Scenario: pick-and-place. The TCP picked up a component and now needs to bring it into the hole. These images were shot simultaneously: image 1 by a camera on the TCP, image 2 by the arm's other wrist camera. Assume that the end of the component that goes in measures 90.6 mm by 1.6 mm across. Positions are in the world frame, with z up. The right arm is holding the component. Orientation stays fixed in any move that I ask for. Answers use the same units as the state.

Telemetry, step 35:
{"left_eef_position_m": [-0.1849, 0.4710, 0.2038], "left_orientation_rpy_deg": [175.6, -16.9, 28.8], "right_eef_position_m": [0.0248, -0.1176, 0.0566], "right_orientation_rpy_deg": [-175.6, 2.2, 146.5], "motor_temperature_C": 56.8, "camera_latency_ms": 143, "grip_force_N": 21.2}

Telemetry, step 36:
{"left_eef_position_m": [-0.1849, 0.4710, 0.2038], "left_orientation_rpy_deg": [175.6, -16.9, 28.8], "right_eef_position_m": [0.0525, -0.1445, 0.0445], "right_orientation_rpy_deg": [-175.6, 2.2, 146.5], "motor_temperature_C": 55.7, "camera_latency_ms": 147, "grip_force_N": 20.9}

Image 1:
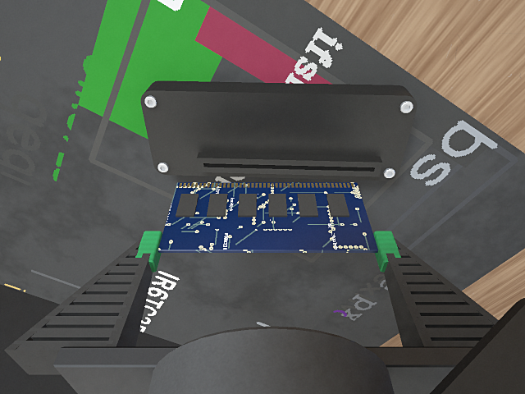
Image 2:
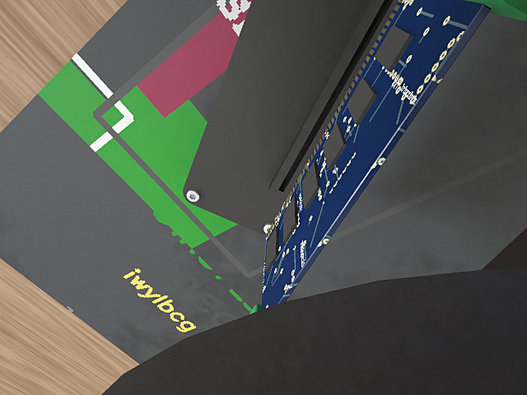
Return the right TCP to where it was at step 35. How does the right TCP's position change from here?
[-0.0277, 0.0269, 0.0121]
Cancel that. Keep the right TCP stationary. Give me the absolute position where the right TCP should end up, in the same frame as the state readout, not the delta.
[0.0525, -0.1445, 0.0445]
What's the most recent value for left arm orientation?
[175.6, -16.9, 28.8]
